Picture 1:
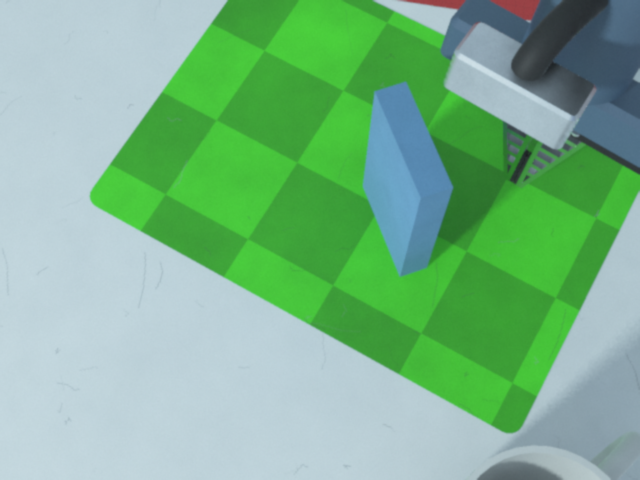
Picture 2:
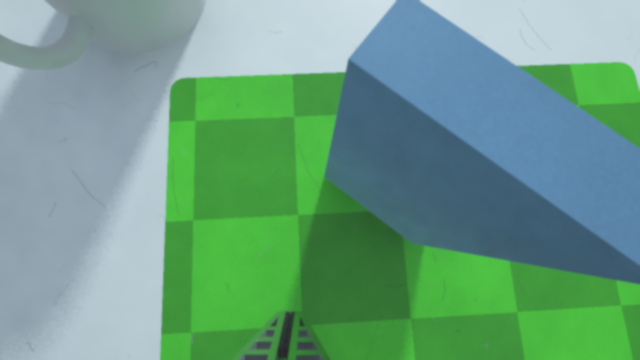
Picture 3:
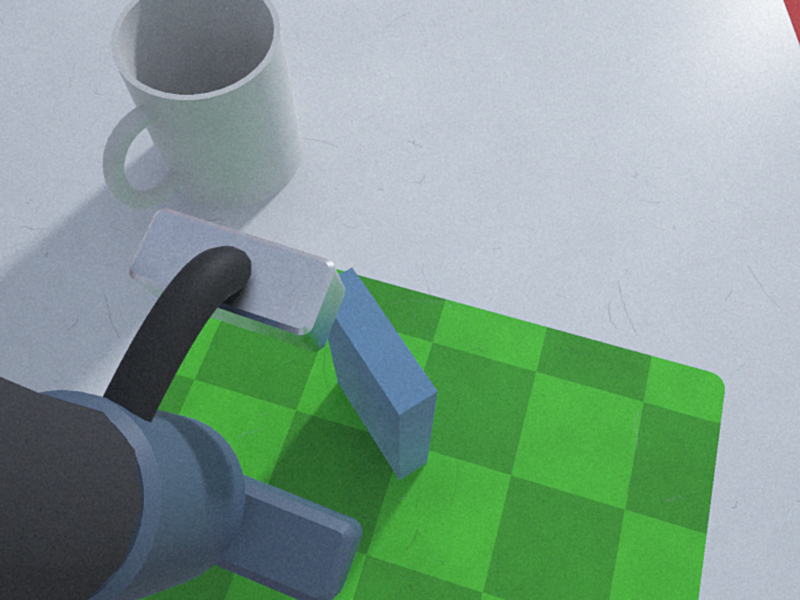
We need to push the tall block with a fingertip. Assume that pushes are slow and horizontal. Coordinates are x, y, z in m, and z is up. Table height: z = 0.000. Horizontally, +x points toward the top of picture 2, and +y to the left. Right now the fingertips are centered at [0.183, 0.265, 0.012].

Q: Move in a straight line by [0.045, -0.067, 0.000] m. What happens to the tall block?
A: It slides, and turns counterclockwise by about 25° (seen from above).

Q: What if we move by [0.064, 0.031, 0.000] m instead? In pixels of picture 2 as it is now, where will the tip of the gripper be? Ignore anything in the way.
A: [230, 178]
